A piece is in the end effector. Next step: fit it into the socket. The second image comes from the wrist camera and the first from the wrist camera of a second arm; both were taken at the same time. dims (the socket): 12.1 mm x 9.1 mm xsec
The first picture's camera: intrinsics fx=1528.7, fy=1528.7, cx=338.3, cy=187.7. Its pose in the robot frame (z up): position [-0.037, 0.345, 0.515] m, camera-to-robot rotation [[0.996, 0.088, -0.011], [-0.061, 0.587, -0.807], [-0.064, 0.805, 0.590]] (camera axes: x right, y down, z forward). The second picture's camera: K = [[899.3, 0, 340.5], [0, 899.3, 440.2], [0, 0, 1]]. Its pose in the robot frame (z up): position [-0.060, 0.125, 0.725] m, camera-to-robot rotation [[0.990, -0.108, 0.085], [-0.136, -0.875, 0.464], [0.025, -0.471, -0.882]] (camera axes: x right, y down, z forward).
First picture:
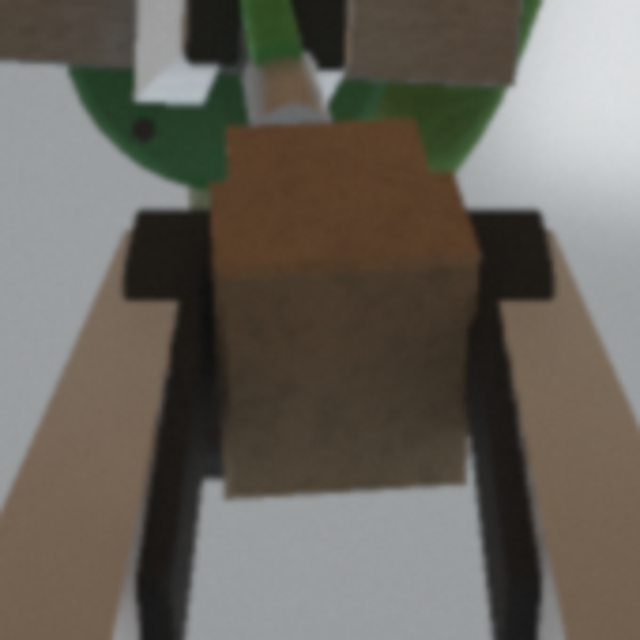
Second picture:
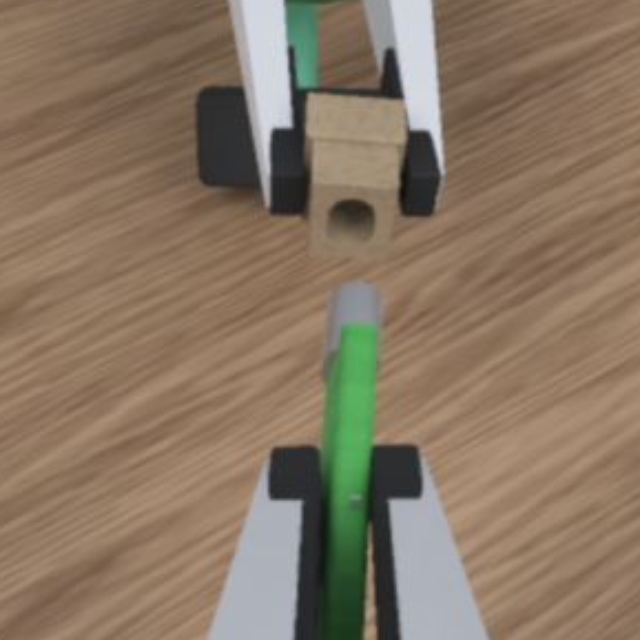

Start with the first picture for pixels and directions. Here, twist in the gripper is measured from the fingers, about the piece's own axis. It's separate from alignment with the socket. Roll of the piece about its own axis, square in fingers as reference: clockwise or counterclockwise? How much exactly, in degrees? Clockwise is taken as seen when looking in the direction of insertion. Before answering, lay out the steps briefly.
Across its tip, its midline runs from (258, 155) to (333, 142)
Square in the fingers, that would run from (257, 148) to (333, 149)
So it's rolled about 12° clockwise
Answer: 12 degrees clockwise
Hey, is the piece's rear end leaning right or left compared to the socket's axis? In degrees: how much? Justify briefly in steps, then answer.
Tip at (295, 148)
30 mm back along its center line: (268, 24)
If it were straight, that would be at (279, 29)
The difference has a component of 10.0 px left
At about 8.09 px/mm, that's 10.0 / 8.09 = 1.2 mm
Its rear end leans asin(1.2 / 30) = 2° that way, so its tip points right
Answer: 2 degrees left
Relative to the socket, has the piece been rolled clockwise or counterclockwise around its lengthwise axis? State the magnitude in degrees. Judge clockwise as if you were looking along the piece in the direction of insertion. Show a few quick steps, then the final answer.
Across its tip, its midline runs from (258, 155) to (333, 142)
Matched to the socket, that would run from (257, 151) to (333, 146)
So it's rolled about 7° clockwise
Answer: 7 degrees clockwise
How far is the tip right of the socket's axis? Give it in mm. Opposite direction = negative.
-1.5
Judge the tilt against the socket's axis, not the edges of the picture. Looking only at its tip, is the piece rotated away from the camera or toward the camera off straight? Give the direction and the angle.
Away from the camera, 2°
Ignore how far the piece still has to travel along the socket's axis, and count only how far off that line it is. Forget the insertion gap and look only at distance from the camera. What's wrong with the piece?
Too far from the camera.
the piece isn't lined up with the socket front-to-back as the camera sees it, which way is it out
back, away from the camera
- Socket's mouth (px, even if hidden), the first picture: (320, 215)
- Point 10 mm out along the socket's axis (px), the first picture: (311, 158)
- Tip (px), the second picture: (354, 305)
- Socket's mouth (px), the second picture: (350, 223)
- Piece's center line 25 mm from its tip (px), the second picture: (346, 435)
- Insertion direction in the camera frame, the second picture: [0.01, -0.83, 0.55]
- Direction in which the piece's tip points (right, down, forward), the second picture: [0.06, -0.84, 0.54]
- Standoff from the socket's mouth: 29.8 mm
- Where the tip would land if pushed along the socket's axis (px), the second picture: (354, 180)
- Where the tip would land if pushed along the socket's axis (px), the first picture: (318, 310)
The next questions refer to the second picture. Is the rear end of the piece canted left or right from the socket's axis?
Left
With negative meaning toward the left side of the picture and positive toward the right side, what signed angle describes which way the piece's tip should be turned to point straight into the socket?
-3°
